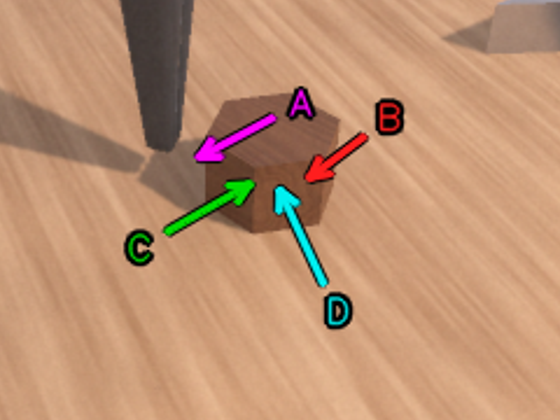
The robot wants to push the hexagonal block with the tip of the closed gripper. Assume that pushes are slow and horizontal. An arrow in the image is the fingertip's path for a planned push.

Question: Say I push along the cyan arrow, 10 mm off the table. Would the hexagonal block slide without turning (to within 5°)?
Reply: Yes
